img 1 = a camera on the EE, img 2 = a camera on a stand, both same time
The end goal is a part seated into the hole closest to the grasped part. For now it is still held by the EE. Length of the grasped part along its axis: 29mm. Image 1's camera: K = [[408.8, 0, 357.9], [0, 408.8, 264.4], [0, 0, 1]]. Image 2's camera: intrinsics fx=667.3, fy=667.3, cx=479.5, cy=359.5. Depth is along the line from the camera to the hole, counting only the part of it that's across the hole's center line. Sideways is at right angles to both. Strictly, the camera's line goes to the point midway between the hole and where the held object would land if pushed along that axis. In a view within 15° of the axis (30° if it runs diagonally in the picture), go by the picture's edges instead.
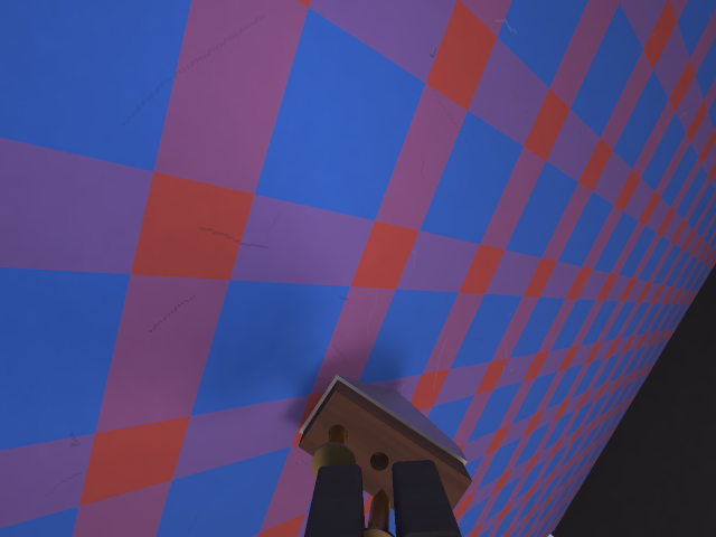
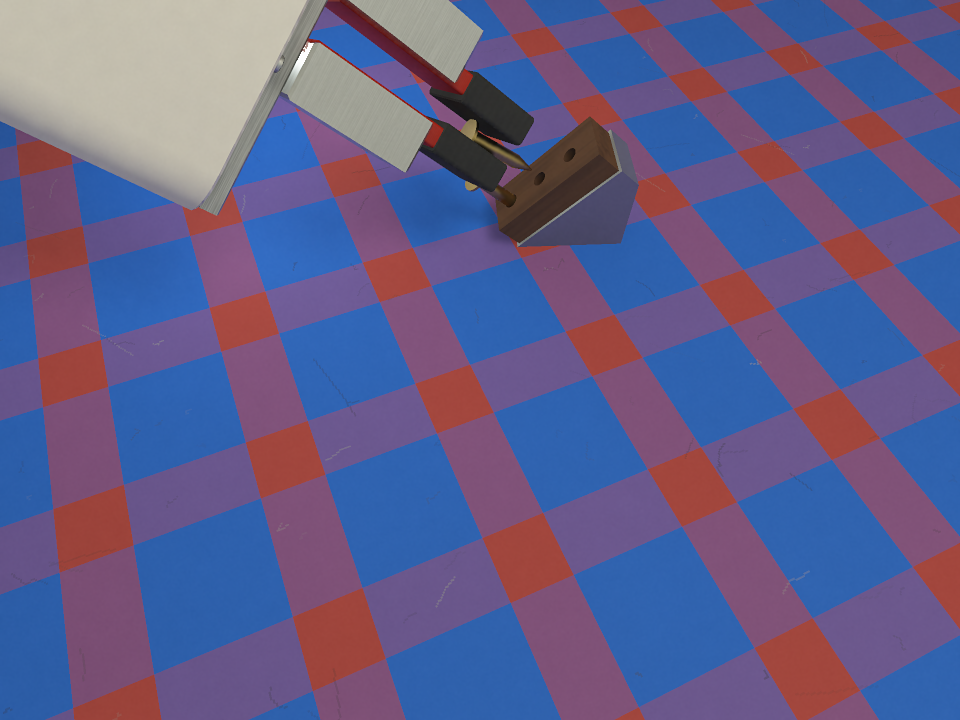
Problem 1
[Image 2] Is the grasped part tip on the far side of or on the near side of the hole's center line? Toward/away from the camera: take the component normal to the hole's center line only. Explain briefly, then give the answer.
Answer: Image 2: tip at [531, 170], hole at [539, 178]
Image 1: tip at [382, 490], hole at [379, 461]
Let g be the gap along the axis, d the offset away from image 2's camera, and s the offset downward in image 2
s ≈ -0.8 mm
In image 2 it looks 4.2 mm out along the axis: 0.82 g + 0.57 d = 4.2
In image 1 it looks 7.1 mm out along the axis: 0.43 g - 0.89 d - 0.16 s = 7.1
Solving: g = 7.9 mm, d = -4.0 mm
Answer: Near side
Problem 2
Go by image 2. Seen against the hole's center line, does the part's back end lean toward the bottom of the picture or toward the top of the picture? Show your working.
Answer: Tip at [531, 170]
20 mm back along its center line: [486, 145]
If it were straight, that would be at [491, 140]
The difference has a component of 6.5 px toward the bottom of the picture
At about 3.05 px/mm, that's 6.5 / 3.05 = 2.1 mm
Its back end leans asin(2.1 / 20) = 6° that way, so its tip points toward the top of the picture
Answer: Down
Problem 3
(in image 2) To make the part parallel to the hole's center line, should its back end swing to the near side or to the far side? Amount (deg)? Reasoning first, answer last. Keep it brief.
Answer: Tip at [531, 170]
20 mm back along its center line: [486, 145]
If it were straight, that would be at [491, 140]
The difference has a component of 1.6 px to the far side
At about 1.48 px/mm, that's 1.6 / 1.48 = 1.1 mm
Its back end leans asin(1.1 / 20) = 3° that way, so its tip points to the near side
Answer: Near side, 3 degrees
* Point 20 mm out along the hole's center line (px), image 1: [383, 500]
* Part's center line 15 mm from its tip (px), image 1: [379, 520]
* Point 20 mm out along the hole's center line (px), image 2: [501, 150]
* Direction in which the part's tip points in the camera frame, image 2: [0.80, 0.27, 0.54]
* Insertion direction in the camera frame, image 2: [0.72, 0.32, 0.62]
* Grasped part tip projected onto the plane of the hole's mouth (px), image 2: [545, 180]
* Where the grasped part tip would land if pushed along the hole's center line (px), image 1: [380, 475]
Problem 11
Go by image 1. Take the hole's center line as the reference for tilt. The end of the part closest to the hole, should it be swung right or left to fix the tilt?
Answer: It should be swung left.
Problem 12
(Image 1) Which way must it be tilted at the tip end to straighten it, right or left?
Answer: left
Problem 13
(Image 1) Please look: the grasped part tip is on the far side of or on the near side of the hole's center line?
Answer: Far side
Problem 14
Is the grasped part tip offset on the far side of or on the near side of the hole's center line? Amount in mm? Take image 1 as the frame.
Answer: Far side, 4.1 mm
